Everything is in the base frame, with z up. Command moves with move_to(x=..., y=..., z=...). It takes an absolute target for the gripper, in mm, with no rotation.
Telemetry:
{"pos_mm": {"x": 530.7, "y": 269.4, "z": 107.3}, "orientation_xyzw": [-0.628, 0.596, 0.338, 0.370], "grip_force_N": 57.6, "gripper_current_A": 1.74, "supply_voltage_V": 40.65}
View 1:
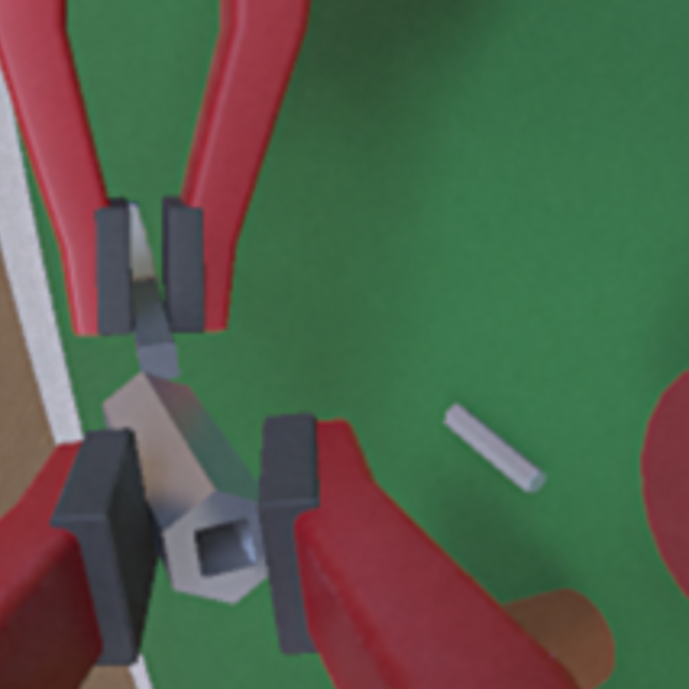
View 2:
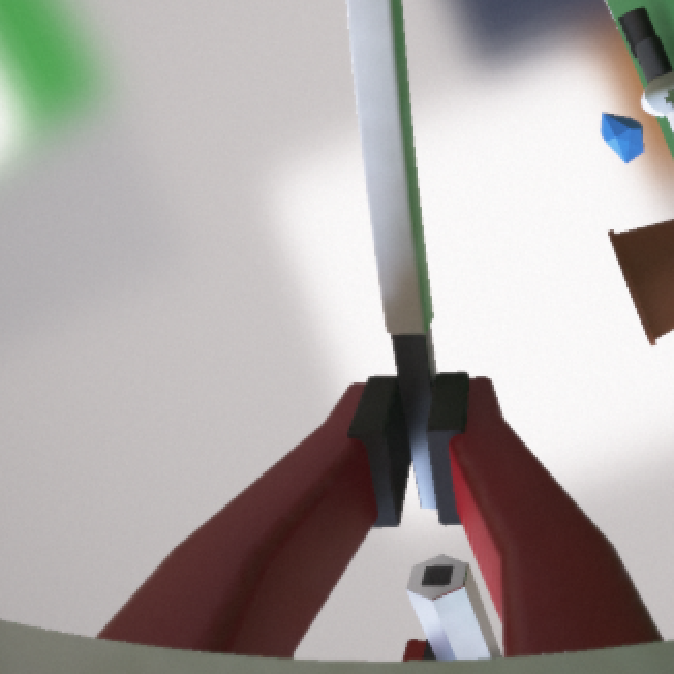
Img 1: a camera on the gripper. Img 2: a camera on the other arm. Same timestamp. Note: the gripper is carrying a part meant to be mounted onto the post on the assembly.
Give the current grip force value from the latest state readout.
57.6 N
